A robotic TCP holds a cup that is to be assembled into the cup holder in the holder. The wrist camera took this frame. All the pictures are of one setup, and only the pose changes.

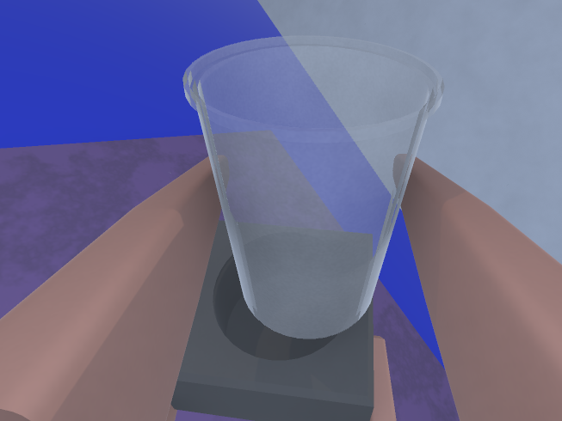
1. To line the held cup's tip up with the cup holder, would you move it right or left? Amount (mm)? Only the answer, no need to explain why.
left, 7.8 mm

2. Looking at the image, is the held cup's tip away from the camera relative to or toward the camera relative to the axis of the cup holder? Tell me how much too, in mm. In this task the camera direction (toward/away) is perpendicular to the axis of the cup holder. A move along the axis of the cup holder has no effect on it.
away, 0.4 mm

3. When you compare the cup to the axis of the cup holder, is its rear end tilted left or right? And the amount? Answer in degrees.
right, 2 deg

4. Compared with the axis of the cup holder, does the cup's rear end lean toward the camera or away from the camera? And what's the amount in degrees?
away, 6 deg
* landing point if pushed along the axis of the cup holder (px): [308, 284]
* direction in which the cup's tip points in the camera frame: [-0.02, 0.83, 0.56]

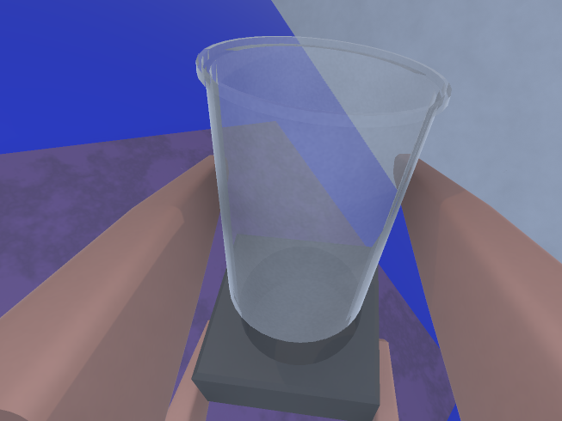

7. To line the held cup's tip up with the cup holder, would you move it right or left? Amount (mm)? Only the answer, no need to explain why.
right, 0.8 mm

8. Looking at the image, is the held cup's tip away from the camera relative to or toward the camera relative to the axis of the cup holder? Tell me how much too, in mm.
toward, 5.7 mm

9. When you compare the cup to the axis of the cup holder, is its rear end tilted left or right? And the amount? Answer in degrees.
right, 7 deg

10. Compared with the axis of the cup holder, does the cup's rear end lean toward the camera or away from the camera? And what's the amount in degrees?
away, 13 deg
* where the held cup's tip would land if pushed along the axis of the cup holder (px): [299, 314]
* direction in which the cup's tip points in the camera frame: [-0.11, 0.86, 0.51]
